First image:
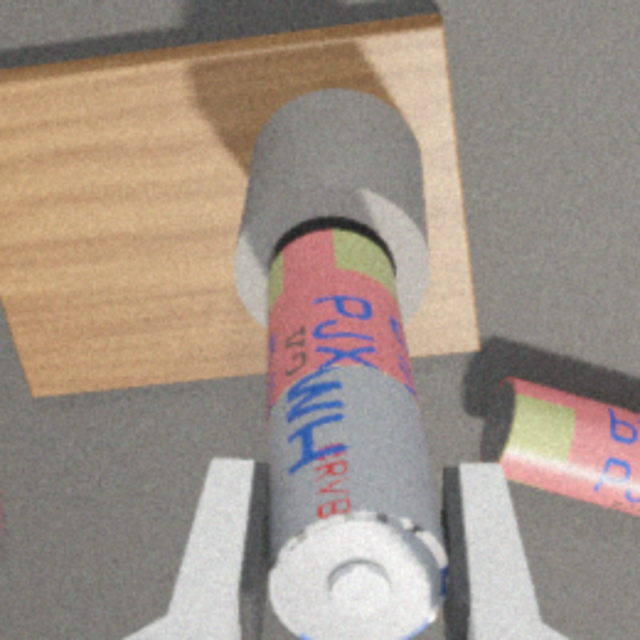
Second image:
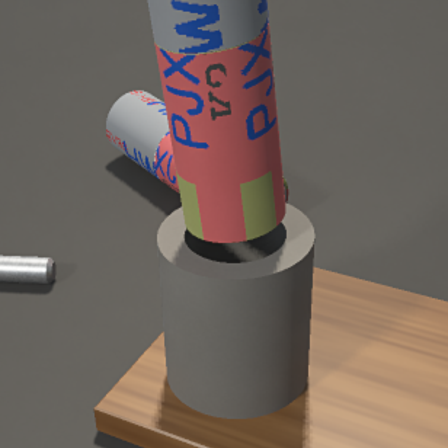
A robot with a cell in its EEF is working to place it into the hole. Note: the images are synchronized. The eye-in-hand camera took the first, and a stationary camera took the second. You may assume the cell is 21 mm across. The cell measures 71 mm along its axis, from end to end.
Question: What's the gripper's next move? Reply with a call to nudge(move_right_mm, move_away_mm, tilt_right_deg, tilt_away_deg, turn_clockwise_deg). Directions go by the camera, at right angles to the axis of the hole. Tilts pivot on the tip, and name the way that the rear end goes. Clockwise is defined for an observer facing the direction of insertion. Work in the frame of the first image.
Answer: nudge(0.0, 0.0, -4, 4, 0)
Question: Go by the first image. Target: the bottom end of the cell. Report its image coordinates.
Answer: (331, 286)
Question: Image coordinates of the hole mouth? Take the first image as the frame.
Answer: (331, 271)
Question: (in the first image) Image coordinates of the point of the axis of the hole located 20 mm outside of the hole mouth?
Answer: (328, 341)
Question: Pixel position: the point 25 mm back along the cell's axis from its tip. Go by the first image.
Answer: (339, 370)
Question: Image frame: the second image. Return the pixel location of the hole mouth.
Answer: (235, 234)
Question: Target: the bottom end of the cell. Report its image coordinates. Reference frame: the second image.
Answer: (235, 215)
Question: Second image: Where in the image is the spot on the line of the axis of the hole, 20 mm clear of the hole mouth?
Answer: (234, 148)
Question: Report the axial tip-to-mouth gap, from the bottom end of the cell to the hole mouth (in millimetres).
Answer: 4.5
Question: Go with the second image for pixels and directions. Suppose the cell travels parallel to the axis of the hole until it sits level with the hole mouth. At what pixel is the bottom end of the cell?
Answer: (235, 234)
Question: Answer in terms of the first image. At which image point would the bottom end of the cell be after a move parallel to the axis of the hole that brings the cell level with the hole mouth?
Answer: (331, 271)
